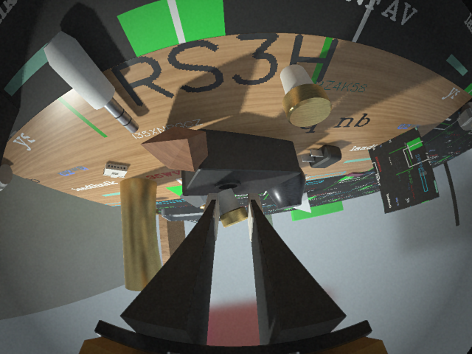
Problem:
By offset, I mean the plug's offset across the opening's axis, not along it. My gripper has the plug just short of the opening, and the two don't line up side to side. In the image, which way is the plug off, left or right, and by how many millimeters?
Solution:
Left, 3.6 mm
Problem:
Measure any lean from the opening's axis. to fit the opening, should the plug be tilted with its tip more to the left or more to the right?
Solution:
right
